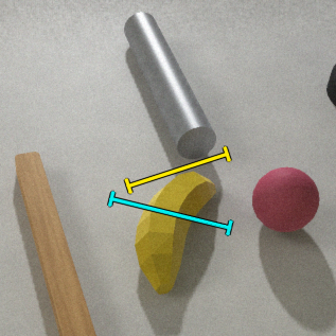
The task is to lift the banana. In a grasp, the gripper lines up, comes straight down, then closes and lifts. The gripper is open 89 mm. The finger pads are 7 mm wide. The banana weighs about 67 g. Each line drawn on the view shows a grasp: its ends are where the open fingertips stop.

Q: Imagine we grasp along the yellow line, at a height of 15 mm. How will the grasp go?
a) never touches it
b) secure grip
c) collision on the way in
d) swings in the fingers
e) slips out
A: a
